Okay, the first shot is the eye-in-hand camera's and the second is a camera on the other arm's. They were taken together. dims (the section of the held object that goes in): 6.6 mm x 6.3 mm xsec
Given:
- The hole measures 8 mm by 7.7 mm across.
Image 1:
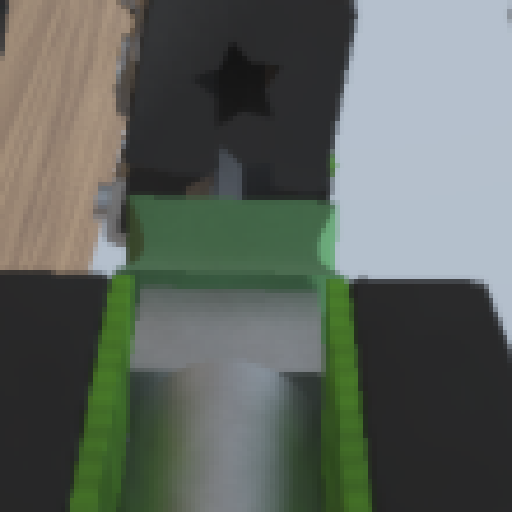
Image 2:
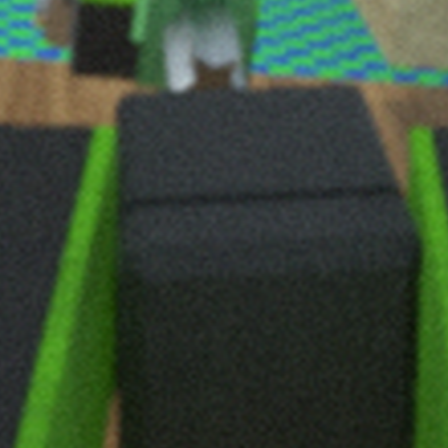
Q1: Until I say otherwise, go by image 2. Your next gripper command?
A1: Roll the held object 7 degrees clockwise, as seen from its back end. Then push it straight in.
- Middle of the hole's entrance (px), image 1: [239, 86]
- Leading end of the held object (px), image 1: [233, 184]
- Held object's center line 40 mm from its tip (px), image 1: [223, 453]
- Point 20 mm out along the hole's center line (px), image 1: [235, 170]
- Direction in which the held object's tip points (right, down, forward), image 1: [-0.06, -0.16, 0.99]
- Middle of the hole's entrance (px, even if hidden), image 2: [239, 206]
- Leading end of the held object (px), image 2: [212, 85]
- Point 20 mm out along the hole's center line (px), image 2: [218, 94]
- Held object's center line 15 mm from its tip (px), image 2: [200, 21]
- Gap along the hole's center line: 22 mm
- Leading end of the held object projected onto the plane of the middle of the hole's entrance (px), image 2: [234, 207]
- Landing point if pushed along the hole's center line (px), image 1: [237, 89]
